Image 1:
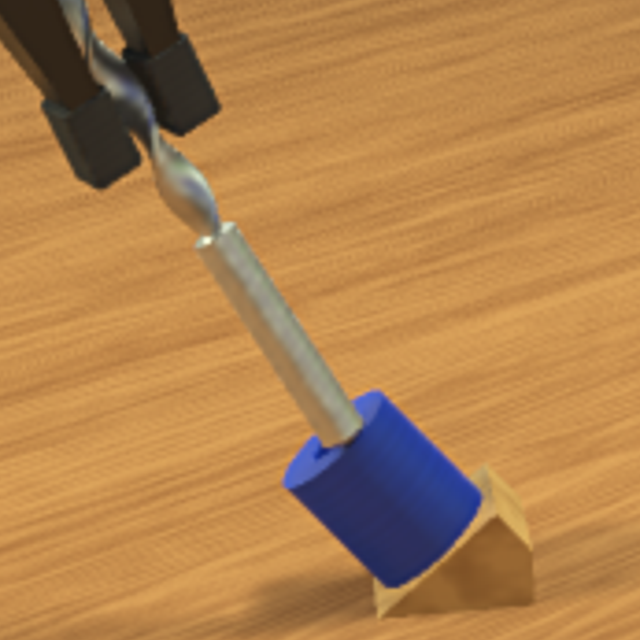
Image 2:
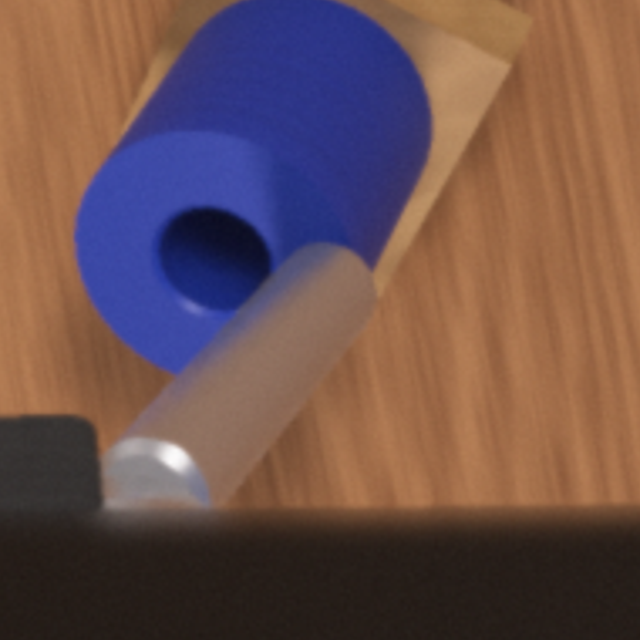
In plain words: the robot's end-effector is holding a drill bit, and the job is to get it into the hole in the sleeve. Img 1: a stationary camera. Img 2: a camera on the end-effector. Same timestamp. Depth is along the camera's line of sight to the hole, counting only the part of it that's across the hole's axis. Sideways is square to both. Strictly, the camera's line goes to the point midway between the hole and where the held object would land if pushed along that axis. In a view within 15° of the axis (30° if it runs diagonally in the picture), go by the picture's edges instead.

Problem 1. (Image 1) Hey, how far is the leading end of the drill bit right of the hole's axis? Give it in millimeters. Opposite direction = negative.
+1.7

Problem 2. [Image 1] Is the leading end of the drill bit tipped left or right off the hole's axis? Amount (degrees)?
left, 11°

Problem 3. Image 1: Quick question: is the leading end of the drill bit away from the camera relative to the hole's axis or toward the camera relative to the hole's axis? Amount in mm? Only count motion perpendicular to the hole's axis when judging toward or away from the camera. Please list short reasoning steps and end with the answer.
Image 1: leading end at (347, 438), hole at (332, 438)
Image 2: leading end at (329, 289), hole at (213, 263)
Let g be the gap along the axis, d the offset away from image 1's camera, and s the offset to the right in image 1
s ≈ 1.7 mm
In image 1 it looks -1.7 mm out along the axis: 0.97 g + 0.25 d = -1.7
In image 2 it looks 8.8 mm across the axis (right is positive): -0.97 d - 0.25 s = 8.8
Solving: g = 0.7 mm, d = -9.5 mm
=> toward, 9.5 mm

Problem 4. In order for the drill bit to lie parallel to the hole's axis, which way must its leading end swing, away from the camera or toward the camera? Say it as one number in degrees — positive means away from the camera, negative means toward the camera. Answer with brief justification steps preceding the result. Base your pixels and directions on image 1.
If it were straight, the drill bit would be seen about 75° from end-on
It's seen about 79° from end-on
Its tail end leans 79 - 75 = 4° away from the camera, so its leading end points toward the camera
=> +4
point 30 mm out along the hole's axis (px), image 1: (214, 319)
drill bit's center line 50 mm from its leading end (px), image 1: (189, 198)
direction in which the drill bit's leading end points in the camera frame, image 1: [0.51, 0.84, 0.17]
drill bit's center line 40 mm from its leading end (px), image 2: (161, 483)
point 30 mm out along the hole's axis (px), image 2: (87, 472)
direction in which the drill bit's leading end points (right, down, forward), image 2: [0.36, -0.38, 0.85]
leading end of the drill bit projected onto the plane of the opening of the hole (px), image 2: (331, 283)
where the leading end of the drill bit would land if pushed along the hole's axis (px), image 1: (350, 441)

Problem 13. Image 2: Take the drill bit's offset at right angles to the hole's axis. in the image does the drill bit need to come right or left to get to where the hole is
left

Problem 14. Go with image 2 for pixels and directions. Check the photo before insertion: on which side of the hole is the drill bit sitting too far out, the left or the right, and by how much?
The right, 9.0 mm

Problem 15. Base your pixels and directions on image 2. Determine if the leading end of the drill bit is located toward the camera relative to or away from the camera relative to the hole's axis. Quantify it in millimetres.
toward, 3.8 mm
